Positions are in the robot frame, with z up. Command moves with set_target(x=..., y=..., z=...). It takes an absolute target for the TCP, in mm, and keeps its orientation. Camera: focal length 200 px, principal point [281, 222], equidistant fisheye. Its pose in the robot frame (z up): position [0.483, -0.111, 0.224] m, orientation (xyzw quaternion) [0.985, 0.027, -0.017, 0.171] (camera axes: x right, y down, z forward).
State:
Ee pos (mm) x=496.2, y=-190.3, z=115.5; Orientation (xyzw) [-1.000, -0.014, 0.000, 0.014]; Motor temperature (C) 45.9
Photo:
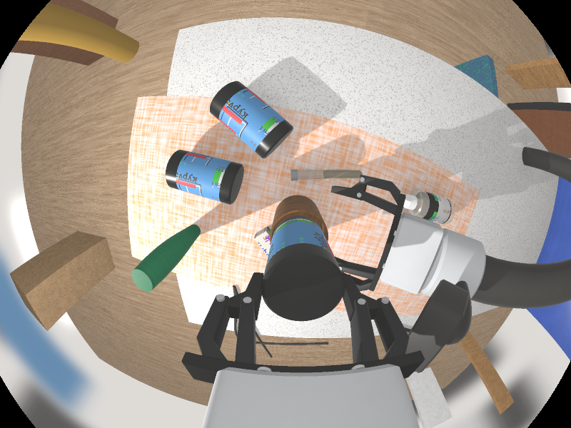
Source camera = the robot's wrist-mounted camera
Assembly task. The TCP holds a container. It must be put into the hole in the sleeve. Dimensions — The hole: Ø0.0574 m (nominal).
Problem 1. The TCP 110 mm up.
set_target(x=496.2, y=-190.3, z=225.5)
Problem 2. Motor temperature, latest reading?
45.9 C
